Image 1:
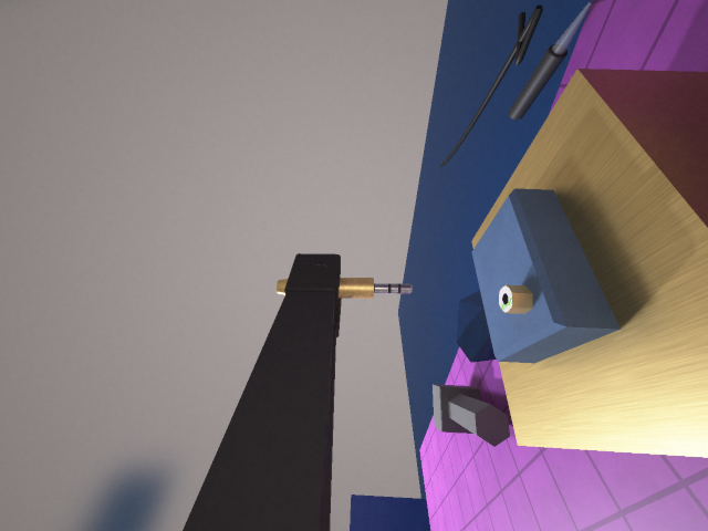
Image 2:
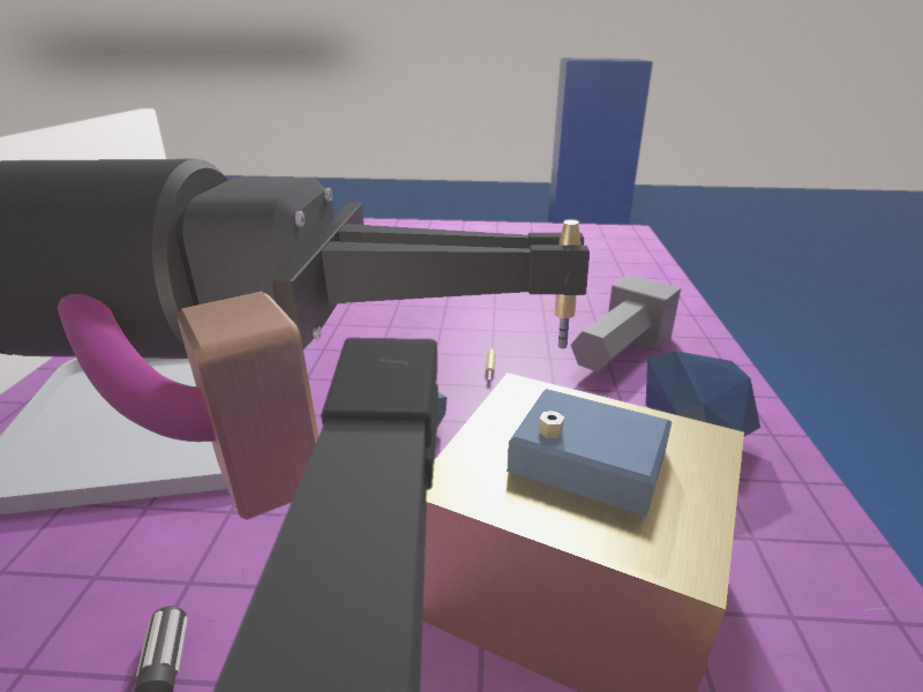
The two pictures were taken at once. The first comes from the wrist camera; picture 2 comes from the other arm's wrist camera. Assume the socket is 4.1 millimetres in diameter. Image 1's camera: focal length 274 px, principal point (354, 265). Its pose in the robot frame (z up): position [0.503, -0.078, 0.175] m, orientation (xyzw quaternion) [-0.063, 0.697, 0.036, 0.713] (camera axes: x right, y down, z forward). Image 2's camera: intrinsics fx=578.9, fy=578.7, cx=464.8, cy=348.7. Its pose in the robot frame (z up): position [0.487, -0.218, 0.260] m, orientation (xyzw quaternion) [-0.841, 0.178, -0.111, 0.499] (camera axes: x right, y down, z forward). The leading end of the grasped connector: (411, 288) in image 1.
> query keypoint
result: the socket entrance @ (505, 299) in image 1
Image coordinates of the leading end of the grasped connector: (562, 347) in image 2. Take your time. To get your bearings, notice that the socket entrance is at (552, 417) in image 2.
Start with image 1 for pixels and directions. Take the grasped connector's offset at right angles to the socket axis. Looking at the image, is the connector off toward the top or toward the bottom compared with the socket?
It's off toward the top of the image.

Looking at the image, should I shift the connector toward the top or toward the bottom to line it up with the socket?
Shift it toward the bottom of the image.

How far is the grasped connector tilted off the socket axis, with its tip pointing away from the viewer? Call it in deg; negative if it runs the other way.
+1

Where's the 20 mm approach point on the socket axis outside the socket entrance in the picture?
(449, 296)

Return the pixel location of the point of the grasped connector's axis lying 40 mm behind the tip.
(301, 287)

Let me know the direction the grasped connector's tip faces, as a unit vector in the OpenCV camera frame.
[1.00, 0.02, 0.00]

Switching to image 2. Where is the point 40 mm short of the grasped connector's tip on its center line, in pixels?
(569, 246)

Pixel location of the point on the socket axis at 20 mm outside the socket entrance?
(556, 376)

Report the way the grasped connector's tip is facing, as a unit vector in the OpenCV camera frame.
[0.02, 0.88, 0.47]

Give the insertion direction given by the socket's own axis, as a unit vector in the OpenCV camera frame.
[-0.01, 0.88, 0.48]

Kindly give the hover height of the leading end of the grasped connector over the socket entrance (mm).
34 mm

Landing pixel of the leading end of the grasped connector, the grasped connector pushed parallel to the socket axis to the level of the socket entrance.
(555, 420)

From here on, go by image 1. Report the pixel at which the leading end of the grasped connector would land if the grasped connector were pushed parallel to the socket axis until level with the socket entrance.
(506, 292)

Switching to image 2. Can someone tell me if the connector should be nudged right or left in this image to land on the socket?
It should be nudged left.

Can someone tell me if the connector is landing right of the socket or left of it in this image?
It's landing right of it.
